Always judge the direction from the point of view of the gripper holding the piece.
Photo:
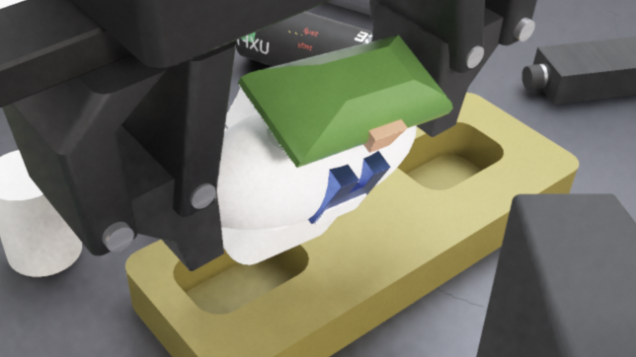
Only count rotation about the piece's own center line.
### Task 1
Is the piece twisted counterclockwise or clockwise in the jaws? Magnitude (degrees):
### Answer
Clockwise, 2°
